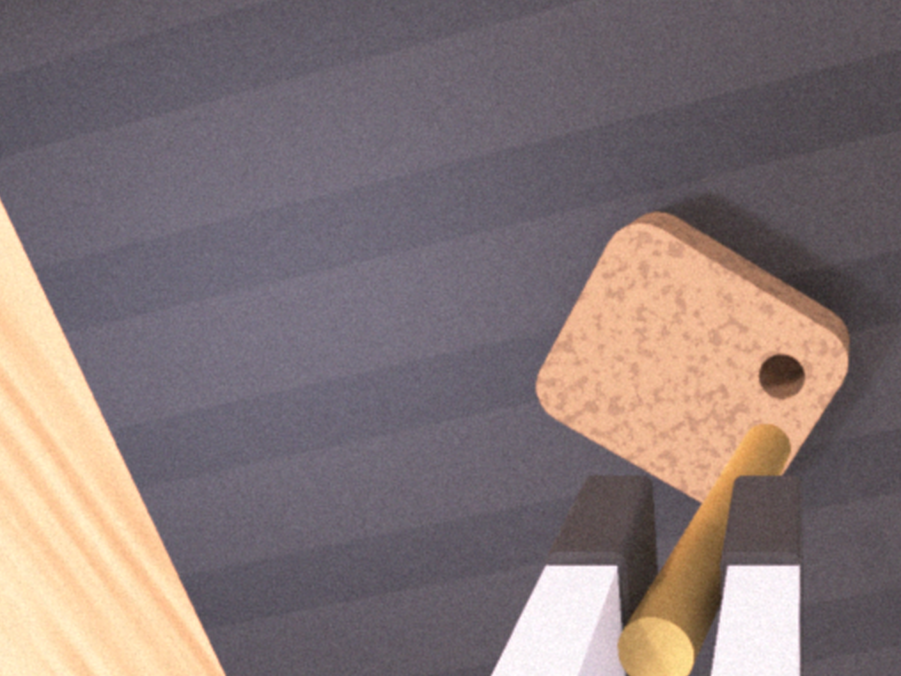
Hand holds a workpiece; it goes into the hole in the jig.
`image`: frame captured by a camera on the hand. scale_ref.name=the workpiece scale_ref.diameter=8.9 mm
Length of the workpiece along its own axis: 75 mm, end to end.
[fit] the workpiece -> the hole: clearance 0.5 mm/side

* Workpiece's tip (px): (766, 447)
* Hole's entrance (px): (781, 376)
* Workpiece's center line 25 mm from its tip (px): (740, 495)
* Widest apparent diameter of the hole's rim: 47 px
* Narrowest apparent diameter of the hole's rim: 45 px
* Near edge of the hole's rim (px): (788, 354)
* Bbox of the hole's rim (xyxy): [758, 354, 805, 398]
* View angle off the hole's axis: 17.1°
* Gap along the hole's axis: 34.8 mm
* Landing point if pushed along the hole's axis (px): (782, 390)
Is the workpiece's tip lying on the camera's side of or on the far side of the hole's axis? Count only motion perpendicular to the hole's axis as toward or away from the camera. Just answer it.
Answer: Far side
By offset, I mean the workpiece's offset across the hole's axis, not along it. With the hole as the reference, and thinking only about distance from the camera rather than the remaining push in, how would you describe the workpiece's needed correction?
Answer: Closer to the camera
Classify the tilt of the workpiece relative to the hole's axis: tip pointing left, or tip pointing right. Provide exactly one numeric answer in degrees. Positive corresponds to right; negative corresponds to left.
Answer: 4.6
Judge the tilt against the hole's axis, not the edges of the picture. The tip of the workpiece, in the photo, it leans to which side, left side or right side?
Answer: right
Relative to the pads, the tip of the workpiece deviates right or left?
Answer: Right
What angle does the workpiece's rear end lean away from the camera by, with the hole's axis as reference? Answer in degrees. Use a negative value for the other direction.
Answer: -0.9
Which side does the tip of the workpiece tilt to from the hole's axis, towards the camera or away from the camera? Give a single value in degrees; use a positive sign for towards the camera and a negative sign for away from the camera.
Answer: -0.9
